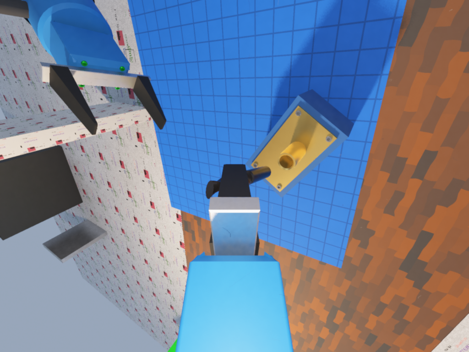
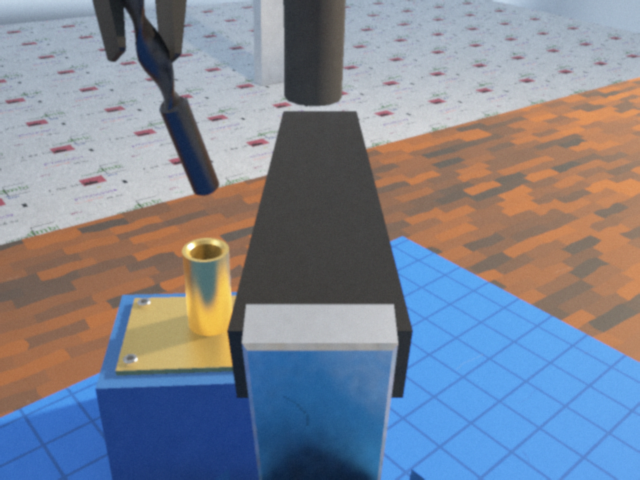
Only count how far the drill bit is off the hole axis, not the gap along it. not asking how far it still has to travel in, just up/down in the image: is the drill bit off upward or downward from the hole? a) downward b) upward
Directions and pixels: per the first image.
b
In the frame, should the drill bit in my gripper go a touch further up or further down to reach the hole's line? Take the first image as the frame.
down
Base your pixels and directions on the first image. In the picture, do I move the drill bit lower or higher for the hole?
Move it lower in the picture.
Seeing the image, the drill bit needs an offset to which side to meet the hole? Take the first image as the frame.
The right
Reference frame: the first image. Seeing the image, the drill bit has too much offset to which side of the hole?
The left
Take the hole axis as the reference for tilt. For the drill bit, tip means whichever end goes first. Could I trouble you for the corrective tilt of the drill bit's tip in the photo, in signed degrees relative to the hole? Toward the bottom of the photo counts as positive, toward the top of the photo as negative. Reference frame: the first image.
-17°
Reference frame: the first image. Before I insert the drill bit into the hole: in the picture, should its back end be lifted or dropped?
Dropped
